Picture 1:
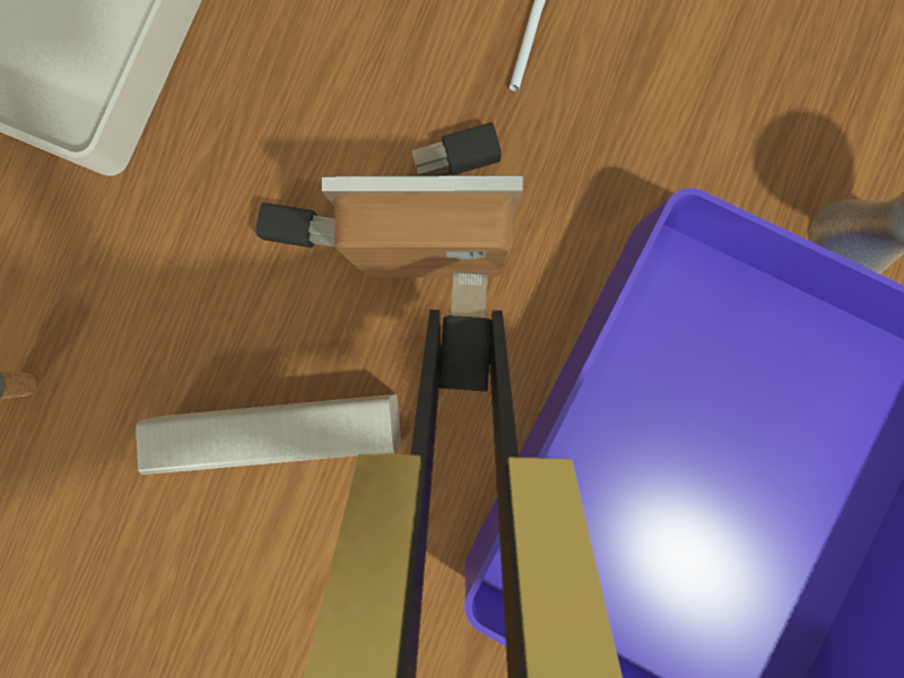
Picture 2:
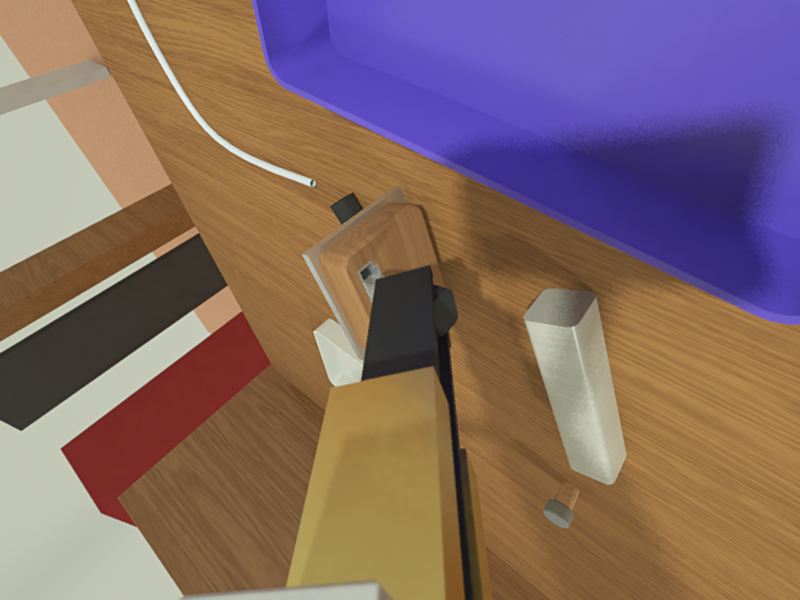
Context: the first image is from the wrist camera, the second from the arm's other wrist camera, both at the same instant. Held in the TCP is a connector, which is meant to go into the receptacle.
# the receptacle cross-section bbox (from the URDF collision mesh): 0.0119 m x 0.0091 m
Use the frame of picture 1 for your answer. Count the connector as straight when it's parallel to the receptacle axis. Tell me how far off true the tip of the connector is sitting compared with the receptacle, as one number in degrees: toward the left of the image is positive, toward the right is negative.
-3°
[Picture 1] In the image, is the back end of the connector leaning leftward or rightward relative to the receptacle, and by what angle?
Leftward, 3°
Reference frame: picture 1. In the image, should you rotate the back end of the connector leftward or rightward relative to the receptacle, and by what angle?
Rightward, 3°
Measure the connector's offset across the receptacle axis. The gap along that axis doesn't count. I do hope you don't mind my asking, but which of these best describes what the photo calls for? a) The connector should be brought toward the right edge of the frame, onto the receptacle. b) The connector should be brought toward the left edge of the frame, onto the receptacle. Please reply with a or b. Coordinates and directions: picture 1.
b
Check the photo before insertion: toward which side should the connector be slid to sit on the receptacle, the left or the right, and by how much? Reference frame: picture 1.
The left, 2 mm
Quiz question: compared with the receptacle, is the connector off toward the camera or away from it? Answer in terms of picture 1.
Toward it
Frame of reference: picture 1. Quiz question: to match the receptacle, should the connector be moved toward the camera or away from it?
Away from it
